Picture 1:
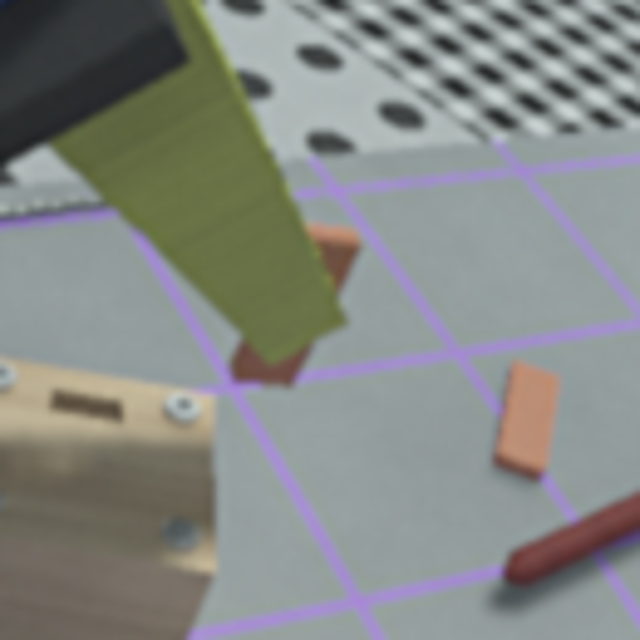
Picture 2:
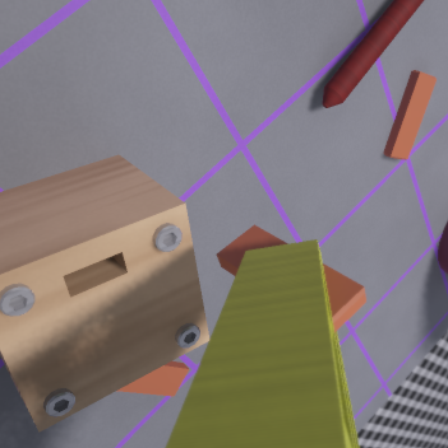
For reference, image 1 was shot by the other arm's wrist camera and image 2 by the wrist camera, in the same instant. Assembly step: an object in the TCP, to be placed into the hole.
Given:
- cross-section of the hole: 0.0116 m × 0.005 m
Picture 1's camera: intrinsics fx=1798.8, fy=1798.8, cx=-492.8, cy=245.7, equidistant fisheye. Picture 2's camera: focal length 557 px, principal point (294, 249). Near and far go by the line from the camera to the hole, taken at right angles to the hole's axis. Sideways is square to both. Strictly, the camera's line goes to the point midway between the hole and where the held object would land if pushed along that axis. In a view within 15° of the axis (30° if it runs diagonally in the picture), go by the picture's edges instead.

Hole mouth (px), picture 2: (96, 274)
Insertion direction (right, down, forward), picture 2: [-0.62, -0.42, 0.66]
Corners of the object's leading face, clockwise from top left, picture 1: (230, 371), (282, 376), (286, 387), (234, 382)
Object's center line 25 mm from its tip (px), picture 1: (318, 256)
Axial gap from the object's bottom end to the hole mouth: 10.5 mm
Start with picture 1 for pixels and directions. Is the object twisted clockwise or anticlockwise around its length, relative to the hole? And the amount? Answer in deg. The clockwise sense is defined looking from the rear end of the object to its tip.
Anticlockwise, 12 deg
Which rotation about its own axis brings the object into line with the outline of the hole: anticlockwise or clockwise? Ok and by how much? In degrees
Clockwise, 12 deg
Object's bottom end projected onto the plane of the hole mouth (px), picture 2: (208, 224)
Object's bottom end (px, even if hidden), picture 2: (235, 244)
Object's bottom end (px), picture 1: (258, 379)
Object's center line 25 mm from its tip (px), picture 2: (327, 300)
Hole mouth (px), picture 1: (86, 405)
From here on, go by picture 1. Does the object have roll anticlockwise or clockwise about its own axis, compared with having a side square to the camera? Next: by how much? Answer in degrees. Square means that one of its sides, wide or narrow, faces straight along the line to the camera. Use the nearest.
Anticlockwise, 32 deg
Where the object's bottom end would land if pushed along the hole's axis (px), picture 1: (241, 429)
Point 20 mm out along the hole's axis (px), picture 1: (114, 307)
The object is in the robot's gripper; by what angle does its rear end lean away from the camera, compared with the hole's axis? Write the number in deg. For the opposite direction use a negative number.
0
